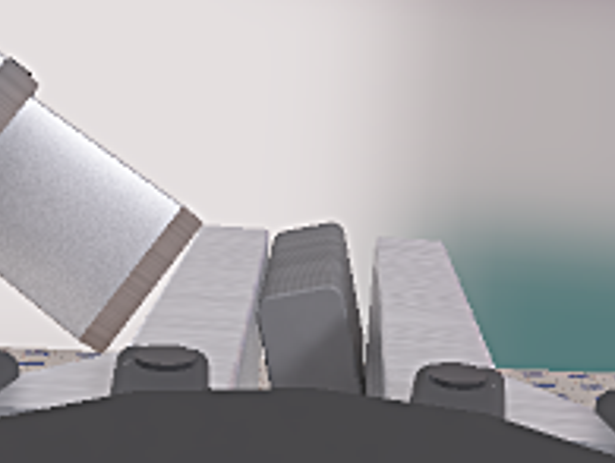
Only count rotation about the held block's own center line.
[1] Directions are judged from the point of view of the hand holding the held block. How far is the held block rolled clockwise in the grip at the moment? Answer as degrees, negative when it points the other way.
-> -15
